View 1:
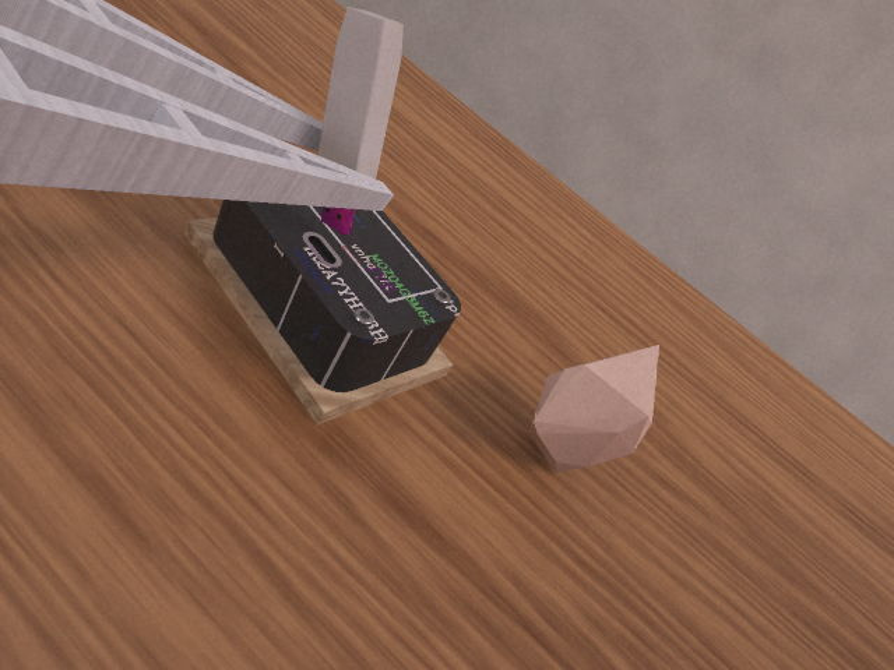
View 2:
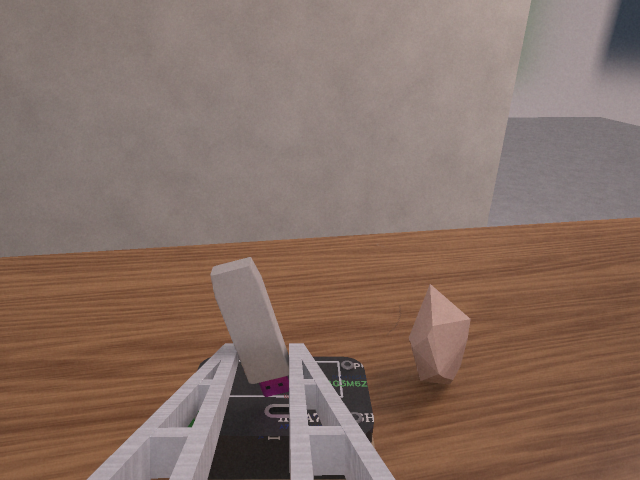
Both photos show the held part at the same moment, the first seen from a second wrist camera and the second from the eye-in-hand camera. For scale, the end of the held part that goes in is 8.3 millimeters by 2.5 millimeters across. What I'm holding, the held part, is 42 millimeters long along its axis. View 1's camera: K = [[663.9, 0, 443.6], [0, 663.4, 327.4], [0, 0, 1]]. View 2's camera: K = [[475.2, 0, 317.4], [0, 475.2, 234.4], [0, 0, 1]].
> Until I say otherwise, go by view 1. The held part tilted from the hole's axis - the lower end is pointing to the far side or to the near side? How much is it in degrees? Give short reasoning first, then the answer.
If it were straight, the held part would be seen about 56° from end-on
It's seen about 69° from end-on
Its top leans 69 - 56 = 13° to the far side, so its lower end points to the near side
Answer: Near side, 13 degrees
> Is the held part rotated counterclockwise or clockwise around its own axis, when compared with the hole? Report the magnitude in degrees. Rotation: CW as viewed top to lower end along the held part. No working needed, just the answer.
Counterclockwise, 1 degree
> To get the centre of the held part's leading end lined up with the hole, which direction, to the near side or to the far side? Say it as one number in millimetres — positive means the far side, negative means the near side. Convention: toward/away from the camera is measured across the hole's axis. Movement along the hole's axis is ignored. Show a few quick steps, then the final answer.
View 1: lower end at (335, 227), hole at (322, 249)
View 2: lower end at (277, 392), hole at (284, 410)
Let g be the gap along the axis, d the offset away from view 1's camera, and s the offset to the right in view 1
s ≈ 0.6 mm
In view 1 it looks 5.4 mm out along the axis: 0.81 g + 0.59 d = 5.4
In view 2 it looks -1.9 mm across the axis (right is positive): -0.65 d + 0.76 s = -1.9
Solving: g = 4.0 mm, d = 3.6 mm
Answer: -3.6
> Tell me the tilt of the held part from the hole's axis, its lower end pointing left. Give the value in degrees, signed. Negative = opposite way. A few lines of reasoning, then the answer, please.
Lower end at (335, 227)
30 mm back along its center line: (362, 81)
If it were straight, that would be at (390, 102)
The difference has a component of 34.4 px left
At about 5.54 px/mm, that's 34.4 / 5.54 = 6.2 mm
Its top leans asin(6.2 / 30) = 12° that way, so its lower end points right
Answer: -12
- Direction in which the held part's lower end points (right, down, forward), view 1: [-0.25, 0.85, 0.46]
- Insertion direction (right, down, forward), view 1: [-0.44, 0.67, 0.60]
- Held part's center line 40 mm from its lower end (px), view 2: (233, 271)
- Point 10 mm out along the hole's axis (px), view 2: (284, 382)
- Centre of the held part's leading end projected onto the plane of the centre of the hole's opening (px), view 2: (277, 402)
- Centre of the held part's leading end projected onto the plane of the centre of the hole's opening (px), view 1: (328, 241)
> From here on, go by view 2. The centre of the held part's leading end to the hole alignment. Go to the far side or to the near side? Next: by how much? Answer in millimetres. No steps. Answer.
Near side, 3.2 mm
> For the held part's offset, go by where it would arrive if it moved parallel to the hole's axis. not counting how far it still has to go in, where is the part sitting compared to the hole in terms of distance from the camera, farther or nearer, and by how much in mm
farther, 3.2 mm
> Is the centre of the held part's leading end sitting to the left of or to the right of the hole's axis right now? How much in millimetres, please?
Left, 1.9 mm
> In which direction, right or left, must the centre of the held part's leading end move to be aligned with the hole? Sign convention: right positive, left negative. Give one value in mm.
1.9
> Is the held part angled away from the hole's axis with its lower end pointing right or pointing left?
Right
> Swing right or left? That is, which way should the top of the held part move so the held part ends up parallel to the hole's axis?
Right
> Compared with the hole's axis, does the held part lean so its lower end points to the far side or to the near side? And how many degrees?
Near side, 1 degree
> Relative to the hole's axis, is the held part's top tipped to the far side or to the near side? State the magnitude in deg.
Far side, 1 degree
